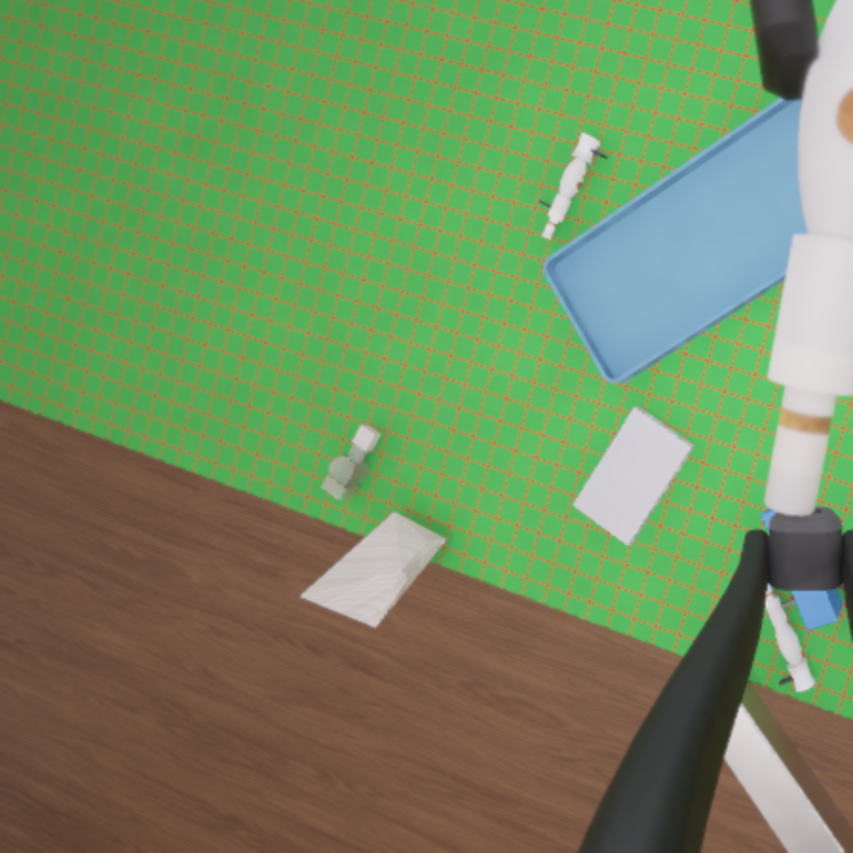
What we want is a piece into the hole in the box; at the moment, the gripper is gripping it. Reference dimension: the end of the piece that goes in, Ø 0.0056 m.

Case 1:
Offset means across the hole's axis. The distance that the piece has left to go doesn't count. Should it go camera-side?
No.
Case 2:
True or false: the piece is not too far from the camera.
True
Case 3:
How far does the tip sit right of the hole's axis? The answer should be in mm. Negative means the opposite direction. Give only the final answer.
-3.2
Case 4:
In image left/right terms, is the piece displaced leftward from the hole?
Yes
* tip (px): [789, 506]
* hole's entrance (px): [810, 510]
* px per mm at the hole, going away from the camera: 0.8
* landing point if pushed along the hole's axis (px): [789, 692]
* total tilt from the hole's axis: 11.6 degrees
